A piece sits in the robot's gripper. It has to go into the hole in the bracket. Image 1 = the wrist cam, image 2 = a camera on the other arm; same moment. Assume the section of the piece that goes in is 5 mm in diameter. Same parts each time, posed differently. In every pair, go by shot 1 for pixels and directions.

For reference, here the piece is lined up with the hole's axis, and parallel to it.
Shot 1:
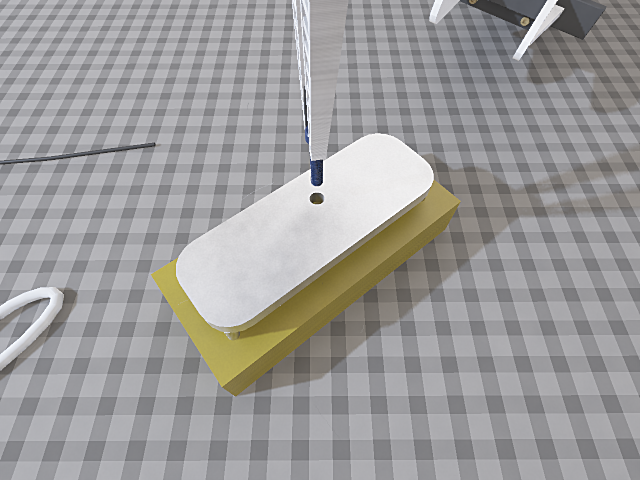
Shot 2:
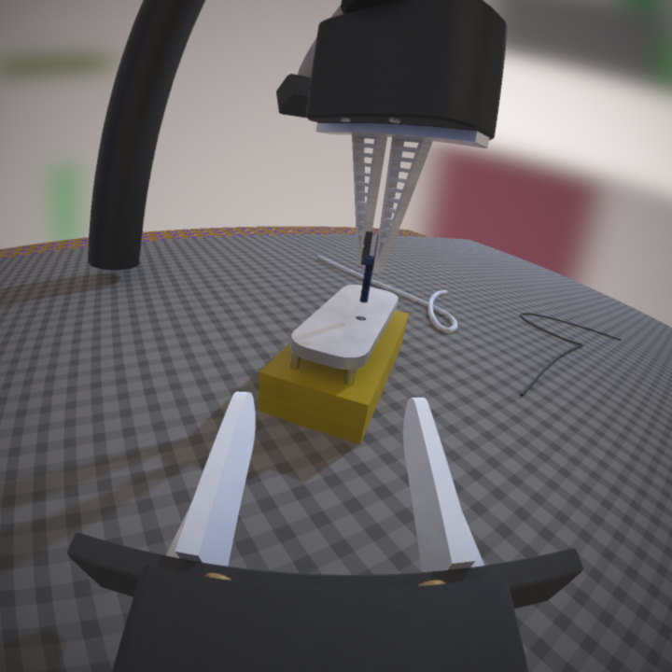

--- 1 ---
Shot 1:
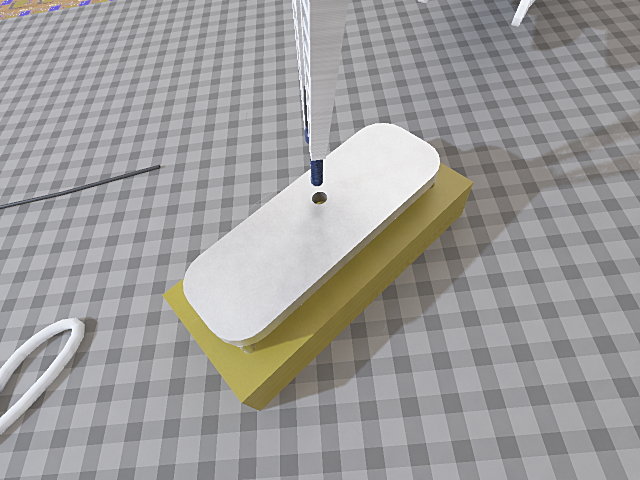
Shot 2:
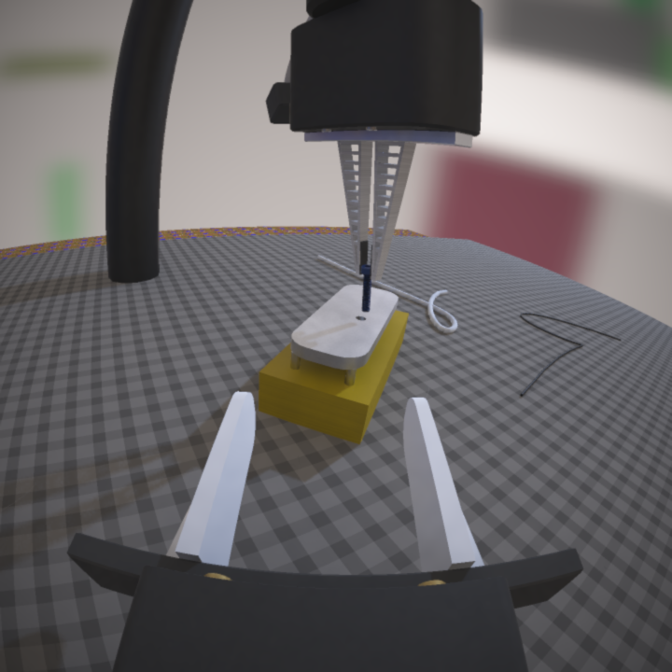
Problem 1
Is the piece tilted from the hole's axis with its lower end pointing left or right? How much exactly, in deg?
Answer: Left, 7°
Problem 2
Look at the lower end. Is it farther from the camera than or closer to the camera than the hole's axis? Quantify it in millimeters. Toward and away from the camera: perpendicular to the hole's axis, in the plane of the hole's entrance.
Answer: Farther, 3.2 mm
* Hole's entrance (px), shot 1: x=319, y=197
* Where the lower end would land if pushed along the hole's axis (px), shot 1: x=318, y=191

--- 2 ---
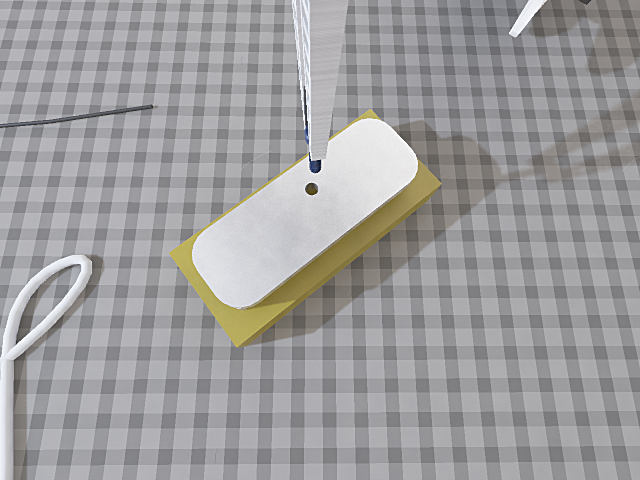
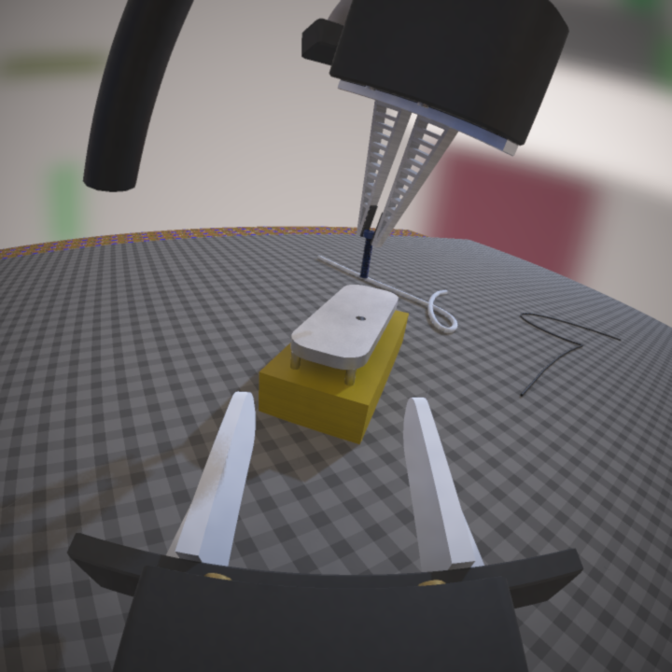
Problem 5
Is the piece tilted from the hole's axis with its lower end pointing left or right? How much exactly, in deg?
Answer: 0°
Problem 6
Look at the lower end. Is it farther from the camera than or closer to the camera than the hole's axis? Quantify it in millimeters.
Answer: Closer, 1.7 mm
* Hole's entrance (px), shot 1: x=311, y=188
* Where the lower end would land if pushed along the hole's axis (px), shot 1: x=314, y=192
